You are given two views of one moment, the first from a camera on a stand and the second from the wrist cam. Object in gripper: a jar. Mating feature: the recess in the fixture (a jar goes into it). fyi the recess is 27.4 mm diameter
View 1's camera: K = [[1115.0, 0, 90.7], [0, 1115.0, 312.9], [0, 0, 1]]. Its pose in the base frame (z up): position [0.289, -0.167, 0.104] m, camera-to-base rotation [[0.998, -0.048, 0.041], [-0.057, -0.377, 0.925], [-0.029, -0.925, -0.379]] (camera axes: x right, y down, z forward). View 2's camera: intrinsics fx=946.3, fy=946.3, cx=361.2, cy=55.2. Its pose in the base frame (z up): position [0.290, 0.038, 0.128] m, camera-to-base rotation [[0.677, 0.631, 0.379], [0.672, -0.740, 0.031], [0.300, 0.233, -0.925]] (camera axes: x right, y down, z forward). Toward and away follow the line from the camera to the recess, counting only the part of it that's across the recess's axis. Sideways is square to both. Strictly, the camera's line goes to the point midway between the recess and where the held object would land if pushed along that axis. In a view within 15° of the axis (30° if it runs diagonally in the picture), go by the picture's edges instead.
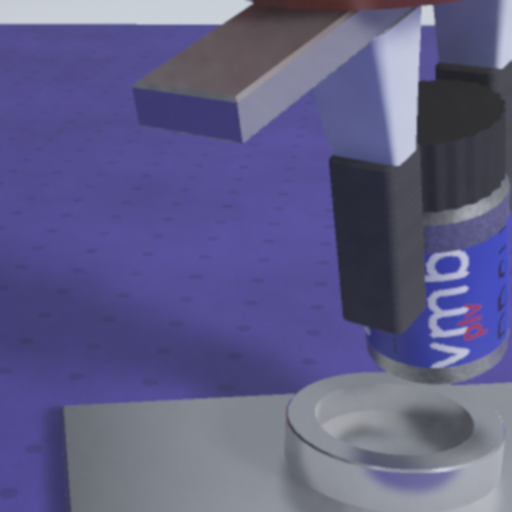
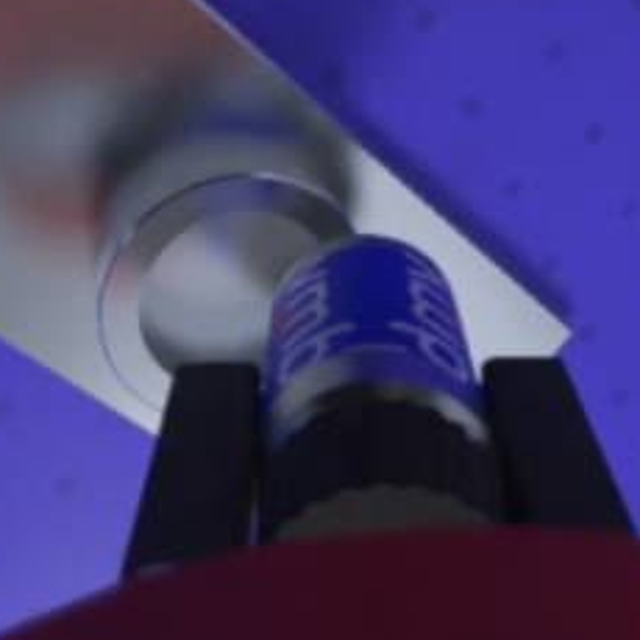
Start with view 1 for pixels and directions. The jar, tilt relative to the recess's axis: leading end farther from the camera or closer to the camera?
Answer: Farther
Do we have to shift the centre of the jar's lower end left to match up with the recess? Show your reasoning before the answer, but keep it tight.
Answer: Leading end at [436, 348], recess at [393, 416]
Gap along the axis ≈ 7.7 mm
Pushed straight in, it lands at [432, 386]
Its miss has a component of 36.3 px right
Scale that way ≈ 5.73 px/mm
Offset = 36.3 / 5.73 = 6.3 mm
=> Yes
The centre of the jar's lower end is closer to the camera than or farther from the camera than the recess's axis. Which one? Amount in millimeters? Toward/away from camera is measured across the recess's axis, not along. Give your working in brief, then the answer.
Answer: View 1: leading end at [436, 348], recess at [393, 416]
View 2: leading end at [363, 312], recess at [239, 303]
Let g be the gap along the axis, d the offset away from view 1's camera, and s the offset to the right in view 1
s ≈ 6.3 mm
In view 1 it looks 13.2 mm out along the axis: 0.89 g + 0.45 d - 0.01 s = 13.2
In view 2 it looks 14.9 mm across the axis (right is positive): 0.99 d + 0.14 s = 14.9
Solving: g = 7.7 mm, d = 14.2 mm
=> Farther, 14.2 mm
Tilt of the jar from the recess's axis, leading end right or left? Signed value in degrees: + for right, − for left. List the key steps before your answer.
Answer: Leading end at [436, 348]
30 mm back along its center line: [431, 208]
If it were straight, that would be at [451, 191]
The difference has a component of 18.8 px left
At about 6.09 px/mm, that's 18.8 / 6.09 = 3.1 mm
Its tail end leans asin(3.1 / 30) = 6° that way, so its leading end points right
=> 6
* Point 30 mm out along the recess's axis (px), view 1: [406, 257]
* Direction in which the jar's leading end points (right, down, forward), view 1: [0.20, 0.81, 0.55]
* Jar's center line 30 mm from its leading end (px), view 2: [375, 460]
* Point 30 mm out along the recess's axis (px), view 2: [289, 435]
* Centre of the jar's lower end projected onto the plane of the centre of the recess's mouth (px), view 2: [347, 286]
